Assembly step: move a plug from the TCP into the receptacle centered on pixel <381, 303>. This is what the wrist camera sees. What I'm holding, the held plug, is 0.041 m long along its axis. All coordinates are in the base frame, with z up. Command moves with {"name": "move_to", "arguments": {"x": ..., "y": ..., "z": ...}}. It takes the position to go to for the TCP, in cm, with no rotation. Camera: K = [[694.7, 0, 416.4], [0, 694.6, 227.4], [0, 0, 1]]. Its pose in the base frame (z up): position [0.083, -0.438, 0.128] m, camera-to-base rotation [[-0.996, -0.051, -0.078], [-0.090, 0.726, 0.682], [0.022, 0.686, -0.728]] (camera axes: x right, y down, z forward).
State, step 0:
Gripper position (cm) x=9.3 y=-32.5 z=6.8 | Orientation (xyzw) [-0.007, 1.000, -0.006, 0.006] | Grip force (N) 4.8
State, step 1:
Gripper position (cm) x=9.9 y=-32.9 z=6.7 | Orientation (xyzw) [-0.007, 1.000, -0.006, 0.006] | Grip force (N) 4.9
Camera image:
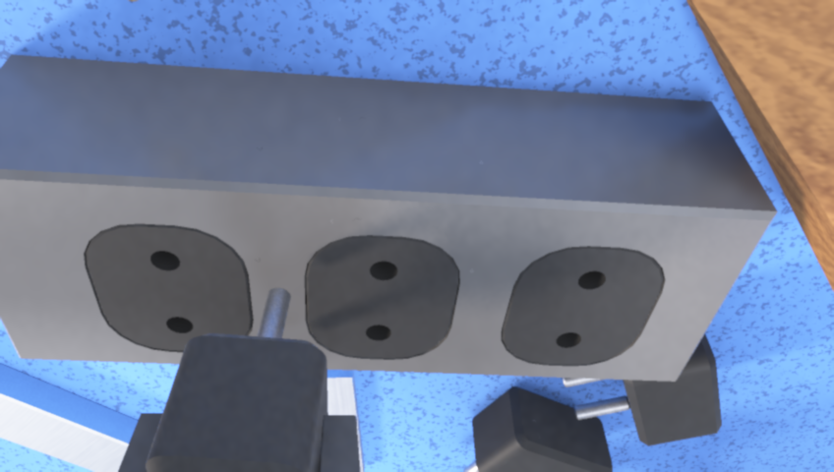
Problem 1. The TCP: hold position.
{"name": "move_to", "arguments": {"x": 9.9, "y": -32.9, "z": 6.7}}

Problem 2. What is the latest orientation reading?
[-0.007, 1.000, -0.006, 0.006]

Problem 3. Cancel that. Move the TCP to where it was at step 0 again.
{"name": "move_to", "arguments": {"x": 9.3, "y": -32.5, "z": 6.8}}

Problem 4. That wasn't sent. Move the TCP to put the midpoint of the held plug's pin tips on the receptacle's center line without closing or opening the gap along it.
{"name": "move_to", "arguments": {"x": 8.0, "y": -33.1, "z": 6.7}}
